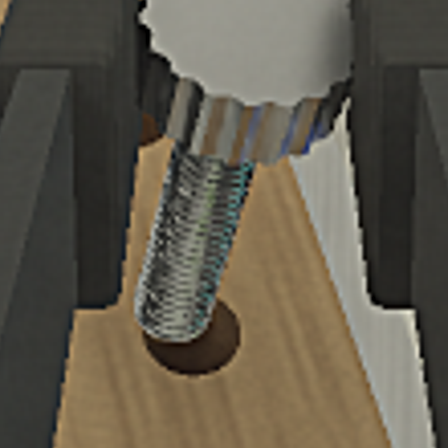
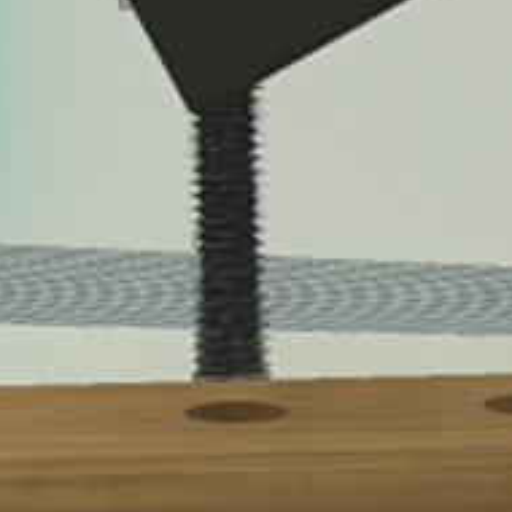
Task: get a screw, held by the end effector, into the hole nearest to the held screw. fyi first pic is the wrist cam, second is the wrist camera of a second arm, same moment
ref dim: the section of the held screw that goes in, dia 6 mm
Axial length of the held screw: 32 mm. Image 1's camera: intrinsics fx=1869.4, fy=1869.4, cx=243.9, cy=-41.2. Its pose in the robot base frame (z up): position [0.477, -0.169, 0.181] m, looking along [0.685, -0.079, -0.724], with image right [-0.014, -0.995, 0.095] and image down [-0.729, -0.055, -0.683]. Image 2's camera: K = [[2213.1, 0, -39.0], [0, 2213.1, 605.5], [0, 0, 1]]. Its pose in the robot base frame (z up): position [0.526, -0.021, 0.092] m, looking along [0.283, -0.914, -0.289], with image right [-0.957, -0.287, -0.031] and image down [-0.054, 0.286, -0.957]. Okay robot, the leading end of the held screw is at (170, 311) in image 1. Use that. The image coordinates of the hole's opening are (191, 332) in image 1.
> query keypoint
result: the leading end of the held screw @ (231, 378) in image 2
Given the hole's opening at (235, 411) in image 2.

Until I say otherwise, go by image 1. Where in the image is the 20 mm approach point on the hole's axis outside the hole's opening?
(213, 174)
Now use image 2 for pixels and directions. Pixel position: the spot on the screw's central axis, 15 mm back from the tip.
(226, 164)
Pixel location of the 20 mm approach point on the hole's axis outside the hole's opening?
(237, 131)
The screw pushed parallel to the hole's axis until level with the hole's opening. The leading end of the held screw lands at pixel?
(231, 417)
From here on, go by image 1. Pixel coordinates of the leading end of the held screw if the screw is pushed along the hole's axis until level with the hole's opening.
(168, 331)
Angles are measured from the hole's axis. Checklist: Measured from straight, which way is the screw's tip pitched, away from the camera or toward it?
The tip is pitched 3° toward the camera.
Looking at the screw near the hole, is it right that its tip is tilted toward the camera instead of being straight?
Yes
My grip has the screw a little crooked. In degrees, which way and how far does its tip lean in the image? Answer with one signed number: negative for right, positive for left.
5°
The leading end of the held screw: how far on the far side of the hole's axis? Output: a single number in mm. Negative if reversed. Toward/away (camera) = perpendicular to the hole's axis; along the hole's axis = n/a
-0.2
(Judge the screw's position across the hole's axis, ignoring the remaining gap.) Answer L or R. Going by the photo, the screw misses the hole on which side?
L
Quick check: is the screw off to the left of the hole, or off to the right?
It's off to the left.
